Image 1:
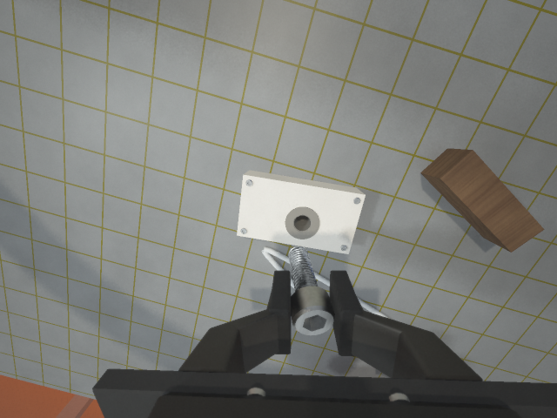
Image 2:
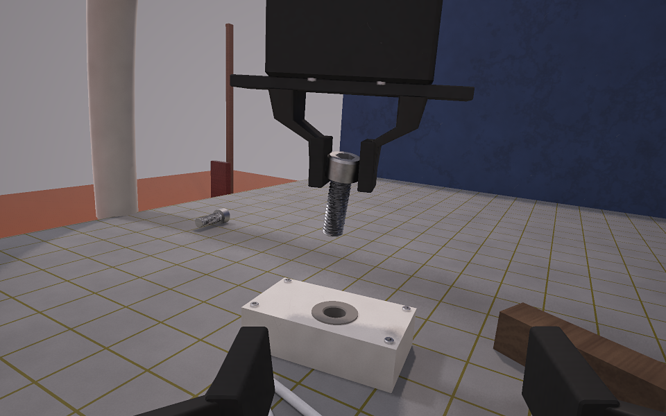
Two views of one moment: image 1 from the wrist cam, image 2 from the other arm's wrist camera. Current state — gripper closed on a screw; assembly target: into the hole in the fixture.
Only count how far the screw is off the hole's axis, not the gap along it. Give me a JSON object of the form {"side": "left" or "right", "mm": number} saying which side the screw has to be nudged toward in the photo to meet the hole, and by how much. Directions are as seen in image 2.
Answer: {"side": "right", "mm": 4.5}
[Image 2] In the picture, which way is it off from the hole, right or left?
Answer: left
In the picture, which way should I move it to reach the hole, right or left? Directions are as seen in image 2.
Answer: right
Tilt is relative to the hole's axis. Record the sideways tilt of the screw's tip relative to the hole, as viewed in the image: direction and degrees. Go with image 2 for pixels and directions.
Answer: Left, 5°
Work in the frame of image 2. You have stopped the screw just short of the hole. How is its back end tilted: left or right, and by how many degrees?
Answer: Right, 5°
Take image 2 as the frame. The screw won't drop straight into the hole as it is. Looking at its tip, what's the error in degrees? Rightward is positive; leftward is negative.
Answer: -5°
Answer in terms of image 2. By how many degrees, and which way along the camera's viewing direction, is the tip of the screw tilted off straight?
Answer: 11° away from the camera
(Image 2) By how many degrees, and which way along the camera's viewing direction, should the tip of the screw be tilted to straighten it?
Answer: 11° toward the camera
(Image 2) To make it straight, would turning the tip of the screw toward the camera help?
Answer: Yes
